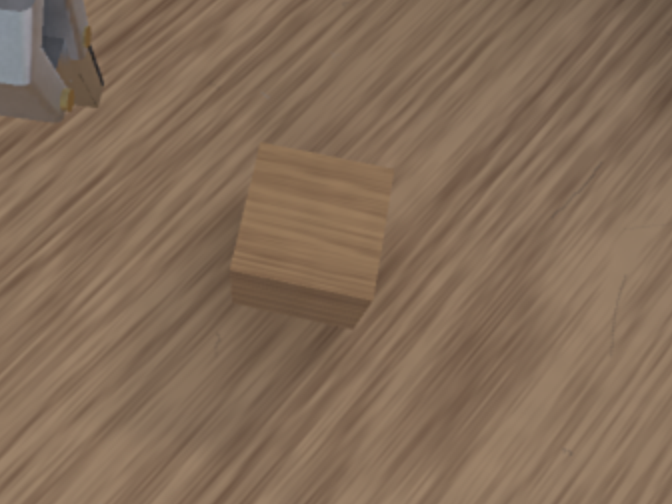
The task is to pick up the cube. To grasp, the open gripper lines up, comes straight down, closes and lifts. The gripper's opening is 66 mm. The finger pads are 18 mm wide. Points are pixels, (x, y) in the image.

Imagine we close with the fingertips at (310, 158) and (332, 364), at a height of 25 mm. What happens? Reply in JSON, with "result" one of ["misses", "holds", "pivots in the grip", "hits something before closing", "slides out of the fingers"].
{"result": "holds"}
